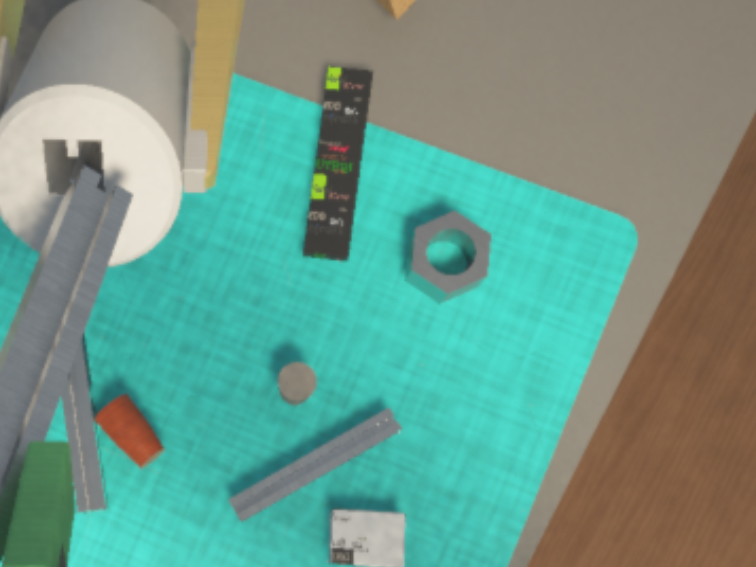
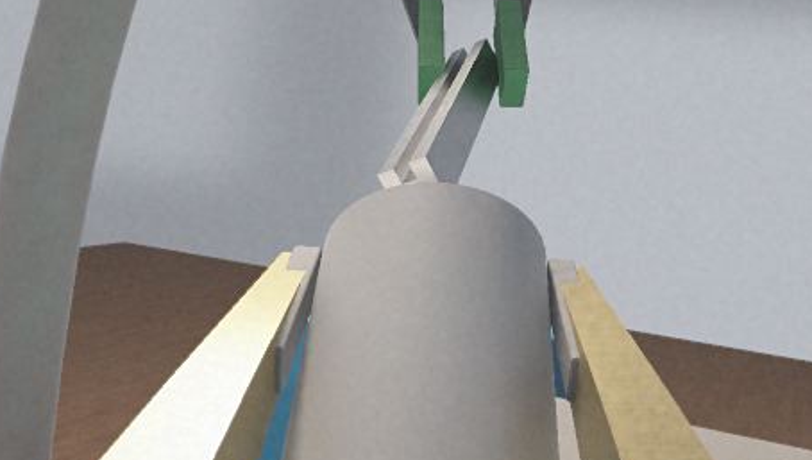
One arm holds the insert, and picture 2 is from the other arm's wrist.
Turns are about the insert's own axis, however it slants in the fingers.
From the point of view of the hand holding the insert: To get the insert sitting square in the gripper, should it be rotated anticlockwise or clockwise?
Anticlockwise
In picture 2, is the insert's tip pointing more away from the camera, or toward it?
Toward
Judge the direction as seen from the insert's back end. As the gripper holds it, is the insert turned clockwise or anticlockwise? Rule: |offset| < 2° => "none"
Clockwise
